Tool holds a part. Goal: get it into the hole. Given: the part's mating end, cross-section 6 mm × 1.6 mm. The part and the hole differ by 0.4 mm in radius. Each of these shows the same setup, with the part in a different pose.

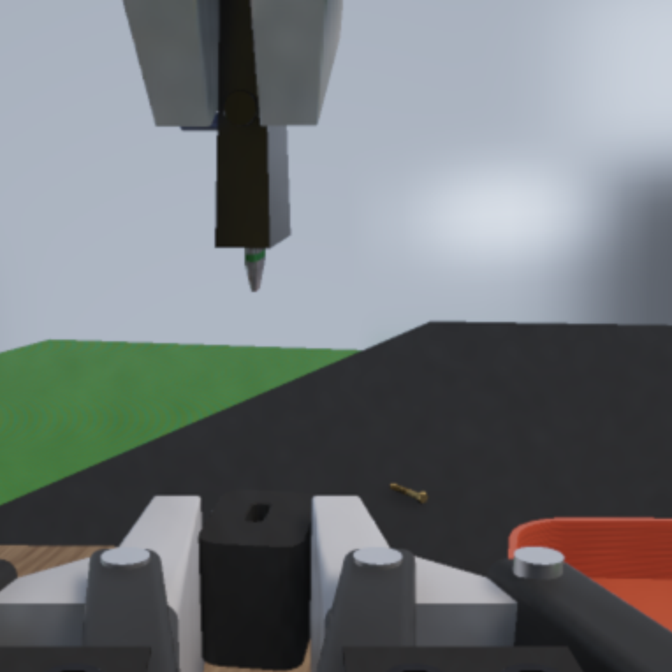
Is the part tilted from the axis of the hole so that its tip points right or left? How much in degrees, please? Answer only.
0°
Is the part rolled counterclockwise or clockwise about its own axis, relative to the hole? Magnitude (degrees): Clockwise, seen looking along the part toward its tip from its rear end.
0°
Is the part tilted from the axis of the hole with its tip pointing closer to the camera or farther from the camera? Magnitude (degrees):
0°

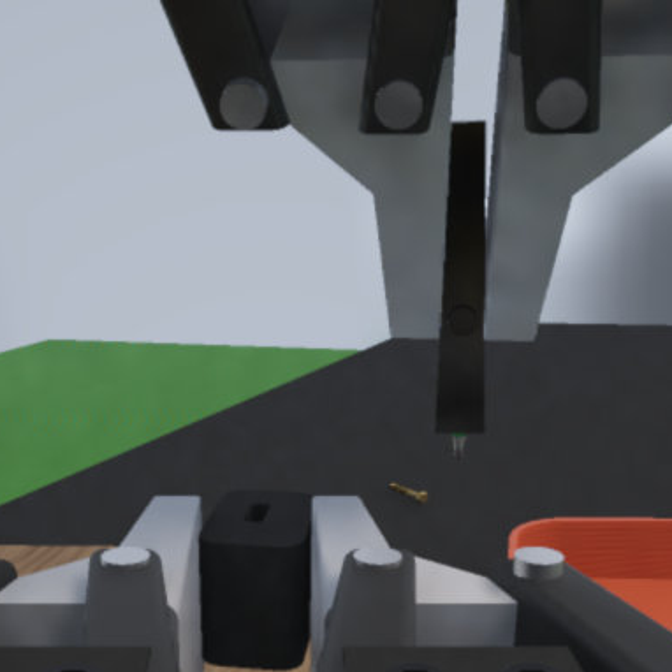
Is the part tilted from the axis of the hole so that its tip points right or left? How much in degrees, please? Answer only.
right, 2°
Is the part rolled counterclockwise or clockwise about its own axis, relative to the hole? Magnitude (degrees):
0°
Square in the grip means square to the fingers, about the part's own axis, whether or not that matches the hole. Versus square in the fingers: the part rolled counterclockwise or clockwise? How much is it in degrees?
0°
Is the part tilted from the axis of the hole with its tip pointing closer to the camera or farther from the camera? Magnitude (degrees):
farther, 1°

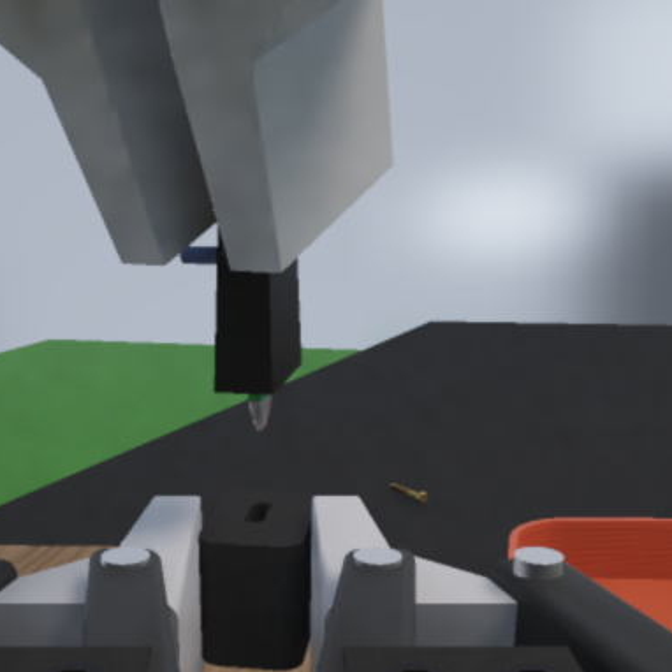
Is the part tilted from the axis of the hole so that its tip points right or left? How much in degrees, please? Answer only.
0°
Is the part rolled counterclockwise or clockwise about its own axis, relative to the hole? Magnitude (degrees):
clockwise, 4°
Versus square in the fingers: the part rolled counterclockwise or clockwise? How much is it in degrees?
counterclockwise, 21°
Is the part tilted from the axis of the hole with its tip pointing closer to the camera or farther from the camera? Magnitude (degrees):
0°

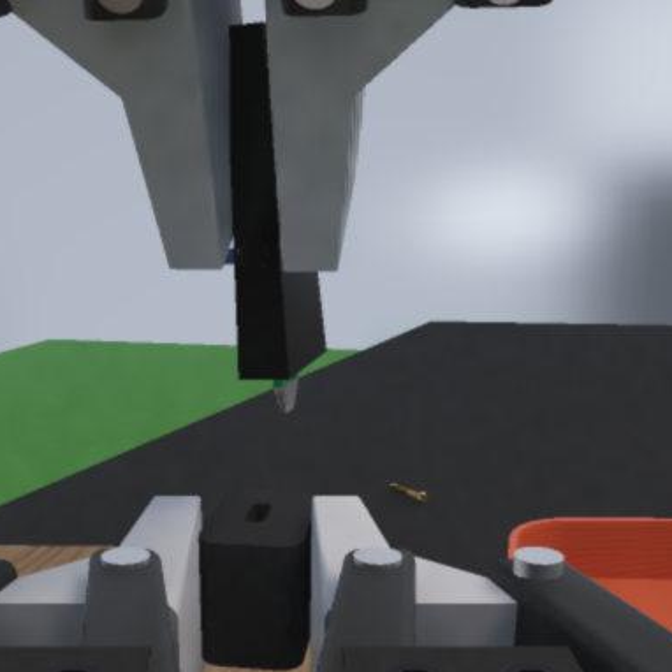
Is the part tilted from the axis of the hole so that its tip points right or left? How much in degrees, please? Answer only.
right, 4°
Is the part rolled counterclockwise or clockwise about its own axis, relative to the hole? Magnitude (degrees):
clockwise, 9°
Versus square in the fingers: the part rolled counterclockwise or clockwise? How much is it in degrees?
clockwise, 9°
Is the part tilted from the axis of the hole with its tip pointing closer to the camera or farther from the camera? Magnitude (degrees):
closer, 1°
